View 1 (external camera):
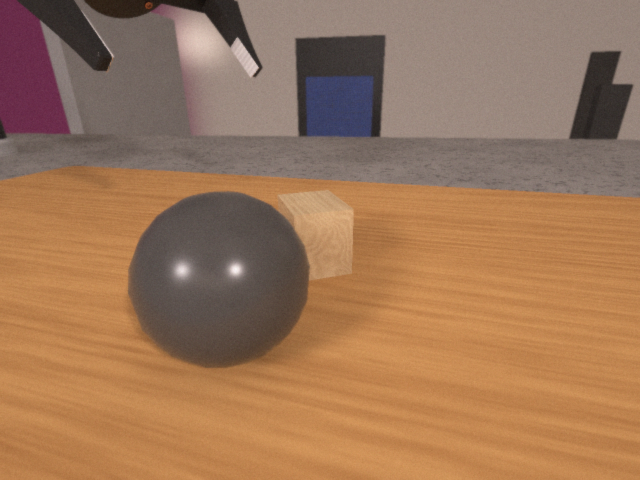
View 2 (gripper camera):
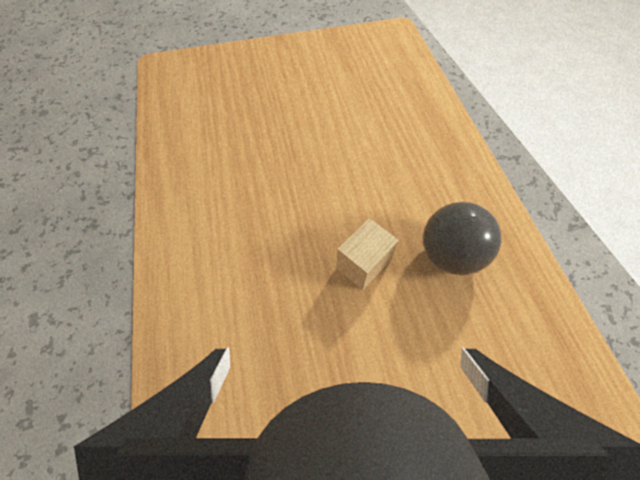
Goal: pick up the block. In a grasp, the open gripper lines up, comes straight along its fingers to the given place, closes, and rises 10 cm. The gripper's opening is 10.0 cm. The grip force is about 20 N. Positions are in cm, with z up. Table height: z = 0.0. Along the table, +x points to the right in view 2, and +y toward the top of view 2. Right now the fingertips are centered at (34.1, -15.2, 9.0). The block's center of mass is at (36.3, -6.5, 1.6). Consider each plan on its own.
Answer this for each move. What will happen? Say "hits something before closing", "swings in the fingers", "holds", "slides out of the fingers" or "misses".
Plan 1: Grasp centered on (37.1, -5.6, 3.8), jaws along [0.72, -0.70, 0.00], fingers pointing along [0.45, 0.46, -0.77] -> misses
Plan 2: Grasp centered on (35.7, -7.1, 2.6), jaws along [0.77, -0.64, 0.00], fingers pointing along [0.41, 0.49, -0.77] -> holds
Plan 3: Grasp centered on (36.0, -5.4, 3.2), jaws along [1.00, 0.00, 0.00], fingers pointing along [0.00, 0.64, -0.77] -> hits something before closing
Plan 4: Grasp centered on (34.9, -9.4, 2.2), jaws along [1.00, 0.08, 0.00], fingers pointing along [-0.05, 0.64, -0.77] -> misses
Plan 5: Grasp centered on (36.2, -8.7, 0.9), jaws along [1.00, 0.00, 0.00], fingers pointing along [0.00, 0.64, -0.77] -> slides out of the fingers
